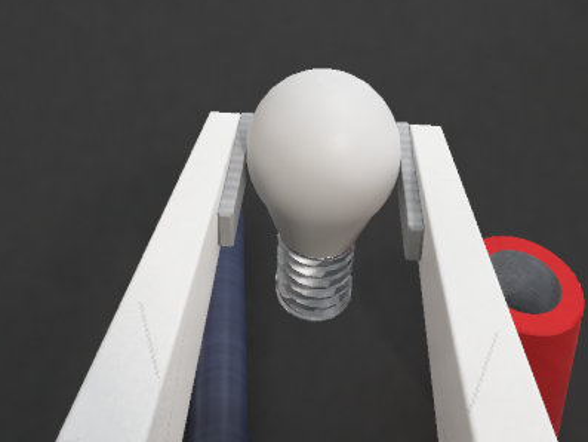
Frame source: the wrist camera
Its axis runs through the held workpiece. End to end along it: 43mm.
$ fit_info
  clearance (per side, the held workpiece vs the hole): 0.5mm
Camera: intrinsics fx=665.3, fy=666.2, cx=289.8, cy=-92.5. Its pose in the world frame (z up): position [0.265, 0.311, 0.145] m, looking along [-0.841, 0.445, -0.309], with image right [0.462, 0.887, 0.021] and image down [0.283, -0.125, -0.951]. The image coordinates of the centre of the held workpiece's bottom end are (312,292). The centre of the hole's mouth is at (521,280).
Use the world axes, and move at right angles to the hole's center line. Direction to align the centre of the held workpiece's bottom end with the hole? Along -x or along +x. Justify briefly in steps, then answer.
Move right ≈ 37.7 mm, along [0.68, 0.73, 0.00]
Move farther from the camera ≈ 18.6 mm, along [-0.73, 0.68, 0.00]
x: 37.7 × 0.68 + 18.6 × -0.73 = 12.1 mm
Final answer: +x
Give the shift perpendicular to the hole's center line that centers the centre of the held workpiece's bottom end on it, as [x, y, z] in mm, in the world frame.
[12.0, 40.3, 0.0]
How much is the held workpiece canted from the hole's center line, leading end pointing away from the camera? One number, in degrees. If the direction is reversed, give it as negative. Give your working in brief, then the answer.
Leading end at (312,292)
30 mm back along its center line: (322,148)
If it were straight, that would be at (318,154)
The difference has a component of 6.5 px farther from the camera
At about 3.94 px/mm, that's 6.5 / 3.94 = 1.6 mm
Its top leans asin(1.6 / 30) = 3° that way, so its leading end points closer to the camera
Final answer: -3
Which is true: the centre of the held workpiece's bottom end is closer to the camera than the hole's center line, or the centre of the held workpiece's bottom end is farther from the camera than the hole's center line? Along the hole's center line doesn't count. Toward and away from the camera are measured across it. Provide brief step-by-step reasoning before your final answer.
Leading end at (312,292), hole at (521,280)
Gap along the axis ≈ 5.0 mm
Pushed straight in, it lands at (312,313)
Its miss has a component of 81.5 px closer to the camera
Scale that way ≈ 4.38 px/mm
Offset = 81.5 / 4.38 = 18.6 mm
Final answer: Closer
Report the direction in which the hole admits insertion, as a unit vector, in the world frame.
[0.00, 0.00, -1.00]
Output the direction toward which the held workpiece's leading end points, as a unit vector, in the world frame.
[0.03, -0.05, -1.00]
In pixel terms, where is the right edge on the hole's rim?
(561,289)
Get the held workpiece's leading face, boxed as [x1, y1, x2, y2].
[276, 263, 349, 323]
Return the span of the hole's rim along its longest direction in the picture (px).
86
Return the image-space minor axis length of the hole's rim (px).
57
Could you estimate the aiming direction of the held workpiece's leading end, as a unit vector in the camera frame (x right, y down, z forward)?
[-0.05, 0.96, 0.26]
